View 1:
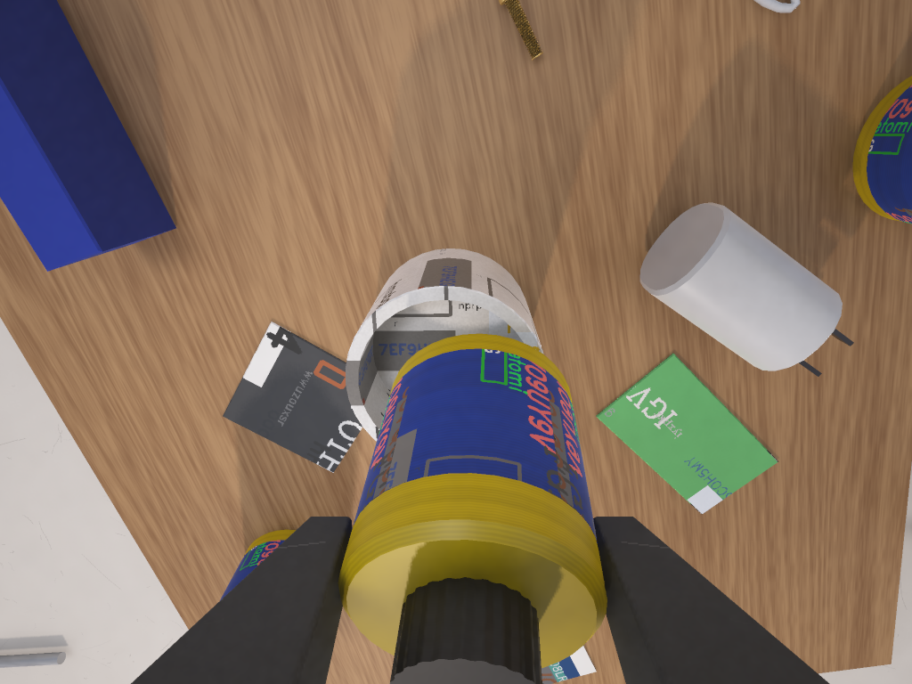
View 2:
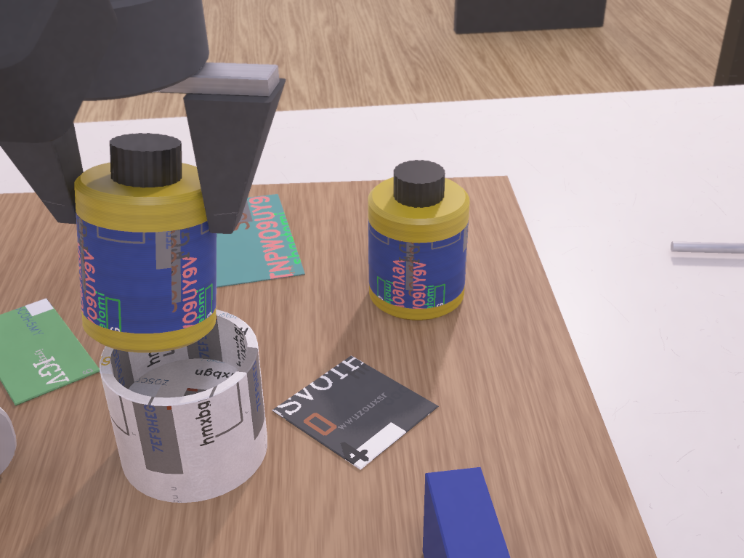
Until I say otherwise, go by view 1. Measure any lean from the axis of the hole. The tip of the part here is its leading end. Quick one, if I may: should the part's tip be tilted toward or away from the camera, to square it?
Away
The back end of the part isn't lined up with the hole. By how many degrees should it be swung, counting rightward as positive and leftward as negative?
+2°
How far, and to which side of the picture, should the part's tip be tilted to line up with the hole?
2° to the left
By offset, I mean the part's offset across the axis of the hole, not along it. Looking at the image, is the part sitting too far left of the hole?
No
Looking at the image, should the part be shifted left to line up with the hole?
Yes
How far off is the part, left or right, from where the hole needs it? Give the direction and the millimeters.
9.4 mm right
